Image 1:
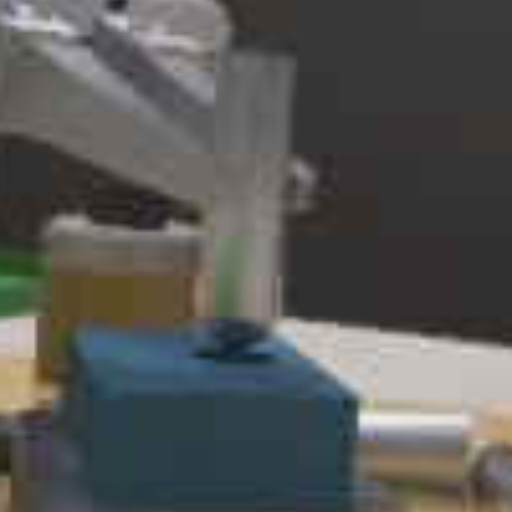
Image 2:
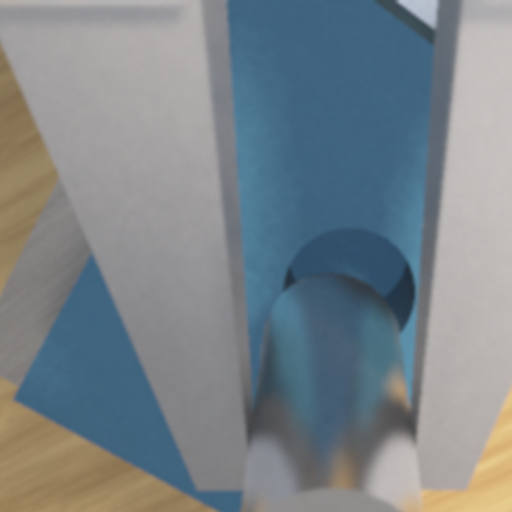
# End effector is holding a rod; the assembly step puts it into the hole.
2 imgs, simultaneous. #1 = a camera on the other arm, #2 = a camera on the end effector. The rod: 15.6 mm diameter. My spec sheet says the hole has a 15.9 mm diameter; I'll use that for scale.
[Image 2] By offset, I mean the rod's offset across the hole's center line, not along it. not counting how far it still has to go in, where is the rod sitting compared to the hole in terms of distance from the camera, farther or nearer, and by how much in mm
farther, 2.2 mm
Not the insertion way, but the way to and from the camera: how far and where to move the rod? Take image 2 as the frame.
2.2 mm closer to the camera
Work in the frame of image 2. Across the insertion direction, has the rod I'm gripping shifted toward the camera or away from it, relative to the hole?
It has shifted away from the camera.
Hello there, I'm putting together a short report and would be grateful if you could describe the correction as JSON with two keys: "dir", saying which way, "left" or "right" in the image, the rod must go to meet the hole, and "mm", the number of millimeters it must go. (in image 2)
{"dir": "right", "mm": 2.2}
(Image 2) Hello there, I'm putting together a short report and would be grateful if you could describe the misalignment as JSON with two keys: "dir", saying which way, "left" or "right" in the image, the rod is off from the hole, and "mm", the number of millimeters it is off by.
{"dir": "left", "mm": 2.2}
